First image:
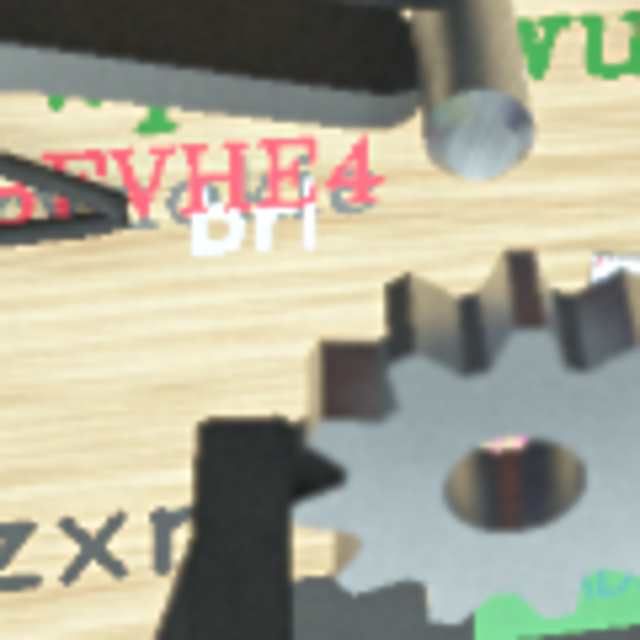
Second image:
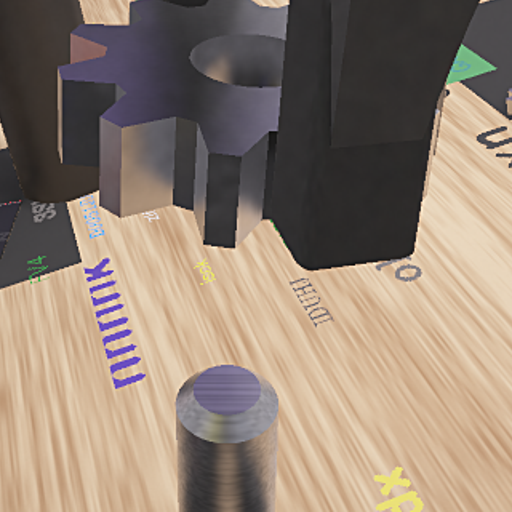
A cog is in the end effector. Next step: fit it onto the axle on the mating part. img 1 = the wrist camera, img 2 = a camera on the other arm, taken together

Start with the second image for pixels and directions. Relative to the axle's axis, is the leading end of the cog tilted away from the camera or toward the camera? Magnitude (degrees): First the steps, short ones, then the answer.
If it were straight, the cog would be seen about 59° from end-on
It's seen about 61° from end-on
Its tail end leans 61 - 59 = 2° away from the camera, so its leading end points toward the camera
=> toward, 2°
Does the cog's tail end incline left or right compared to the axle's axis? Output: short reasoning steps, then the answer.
Leading end at (247, 139)
10 mm back along its center line: (255, 34)
If it were straight, that would be at (248, 35)
The difference has a component of 6.4 px right
At about 11.99 px/mm, that's 6.4 / 11.99 = 0.5 mm
Its tail end leans asin(0.5 / 10) = 3° that way, so its leading end points left
=> right
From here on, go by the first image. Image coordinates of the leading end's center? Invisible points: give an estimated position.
(504, 402)
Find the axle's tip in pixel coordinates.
(481, 148)
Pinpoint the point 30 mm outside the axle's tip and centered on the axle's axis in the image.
(514, 399)
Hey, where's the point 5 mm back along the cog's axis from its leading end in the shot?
(511, 456)
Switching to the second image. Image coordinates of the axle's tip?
(227, 389)
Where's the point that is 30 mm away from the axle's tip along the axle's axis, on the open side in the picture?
(227, 126)
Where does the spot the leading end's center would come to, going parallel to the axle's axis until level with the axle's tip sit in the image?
(244, 389)
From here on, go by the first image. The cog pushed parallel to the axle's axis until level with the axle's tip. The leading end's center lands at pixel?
(474, 163)
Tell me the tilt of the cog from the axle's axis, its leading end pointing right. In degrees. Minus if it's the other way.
0
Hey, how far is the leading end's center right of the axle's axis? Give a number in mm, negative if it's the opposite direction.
-0.8
